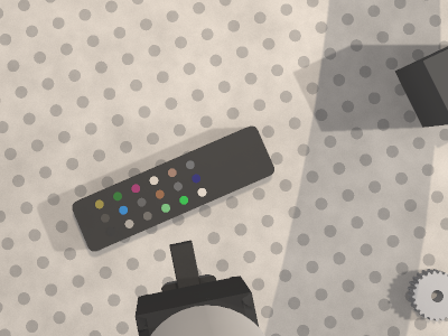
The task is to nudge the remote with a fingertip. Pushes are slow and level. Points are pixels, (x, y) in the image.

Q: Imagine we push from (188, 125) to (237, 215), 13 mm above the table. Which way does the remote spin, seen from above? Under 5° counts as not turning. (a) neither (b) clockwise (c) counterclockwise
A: b
